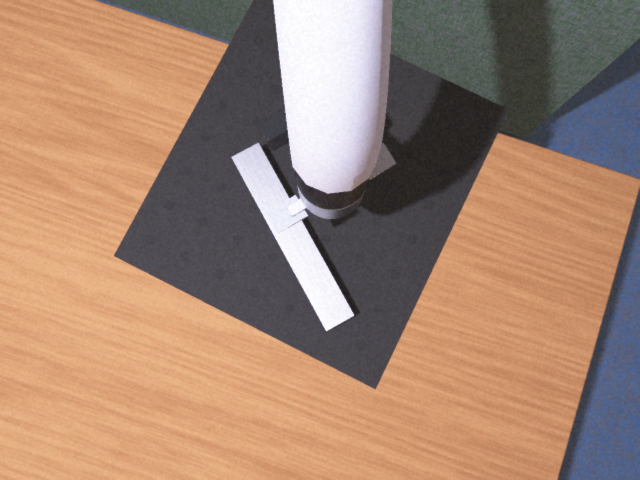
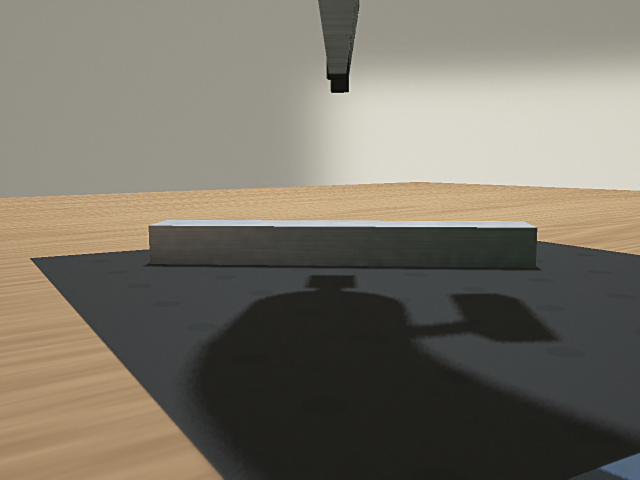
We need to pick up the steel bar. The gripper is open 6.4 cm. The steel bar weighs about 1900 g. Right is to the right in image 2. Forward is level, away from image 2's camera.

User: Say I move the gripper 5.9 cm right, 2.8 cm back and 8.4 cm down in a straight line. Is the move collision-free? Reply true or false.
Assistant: true
